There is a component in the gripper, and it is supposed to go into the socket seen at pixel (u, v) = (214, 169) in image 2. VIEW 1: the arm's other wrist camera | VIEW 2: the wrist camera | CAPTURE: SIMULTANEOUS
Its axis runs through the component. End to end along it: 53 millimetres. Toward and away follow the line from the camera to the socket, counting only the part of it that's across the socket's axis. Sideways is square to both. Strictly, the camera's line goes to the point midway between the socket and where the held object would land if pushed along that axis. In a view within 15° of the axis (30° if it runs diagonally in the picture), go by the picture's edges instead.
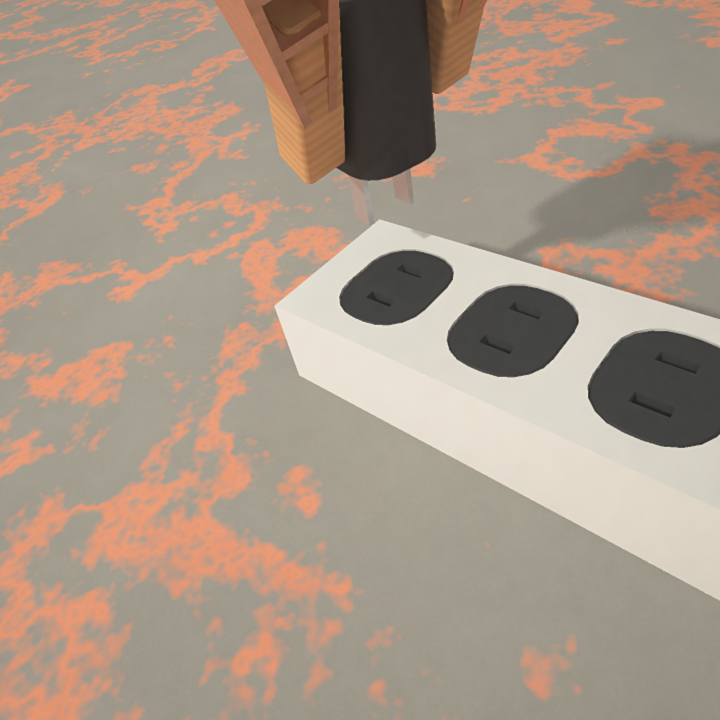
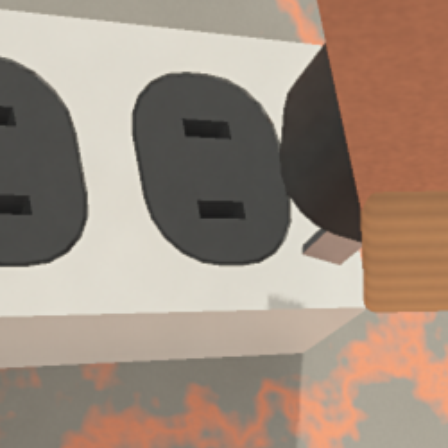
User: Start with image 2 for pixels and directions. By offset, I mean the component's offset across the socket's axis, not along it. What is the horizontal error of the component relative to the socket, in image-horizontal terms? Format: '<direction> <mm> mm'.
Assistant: right 16.1 mm
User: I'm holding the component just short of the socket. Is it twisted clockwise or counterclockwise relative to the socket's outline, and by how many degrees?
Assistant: Clockwise, 16 degrees.
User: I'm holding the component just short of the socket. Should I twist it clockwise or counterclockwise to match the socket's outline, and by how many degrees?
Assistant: Counterclockwise, 16 degrees.
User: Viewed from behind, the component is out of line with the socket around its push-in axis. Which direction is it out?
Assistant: Clockwise
